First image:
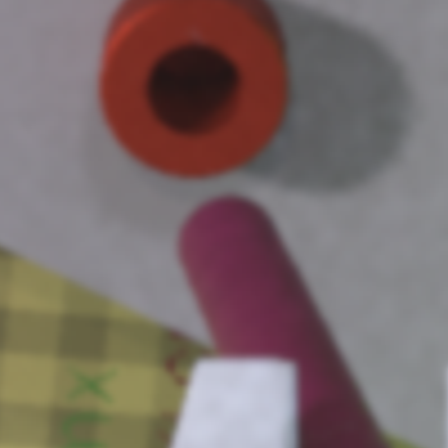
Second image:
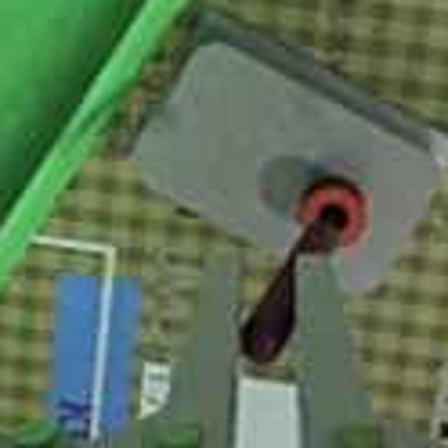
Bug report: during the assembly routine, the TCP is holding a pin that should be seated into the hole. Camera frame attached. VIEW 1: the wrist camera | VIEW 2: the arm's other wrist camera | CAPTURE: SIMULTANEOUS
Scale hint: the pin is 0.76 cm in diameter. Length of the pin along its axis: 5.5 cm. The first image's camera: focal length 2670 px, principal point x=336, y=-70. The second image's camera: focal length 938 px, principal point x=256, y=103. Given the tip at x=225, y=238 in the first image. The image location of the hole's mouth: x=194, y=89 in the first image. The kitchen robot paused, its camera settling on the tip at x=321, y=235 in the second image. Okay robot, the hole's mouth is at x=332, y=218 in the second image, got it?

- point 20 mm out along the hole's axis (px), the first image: x=193, y=168
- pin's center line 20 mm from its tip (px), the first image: x=276, y=349
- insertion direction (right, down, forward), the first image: [-0.05, -0.24, 0.97]
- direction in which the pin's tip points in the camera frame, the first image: [-0.21, -0.26, 0.94]
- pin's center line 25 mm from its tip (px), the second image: x=298, y=276
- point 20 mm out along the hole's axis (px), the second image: x=332, y=249
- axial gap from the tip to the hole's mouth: 23.4 mm
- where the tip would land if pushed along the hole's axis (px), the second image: x=323, y=200
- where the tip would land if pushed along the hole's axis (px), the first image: x=222, y=139

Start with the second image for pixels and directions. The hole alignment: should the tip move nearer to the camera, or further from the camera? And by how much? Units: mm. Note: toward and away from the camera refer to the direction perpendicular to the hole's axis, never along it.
further, 4.3 mm

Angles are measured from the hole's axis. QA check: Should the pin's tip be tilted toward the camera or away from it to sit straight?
The tip should be tilted 2° toward the camera.

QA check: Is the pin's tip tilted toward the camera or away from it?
The tip is tilted 2° away from the camera.

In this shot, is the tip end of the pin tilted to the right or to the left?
It's tilted to the right.

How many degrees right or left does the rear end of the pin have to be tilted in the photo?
9° right.
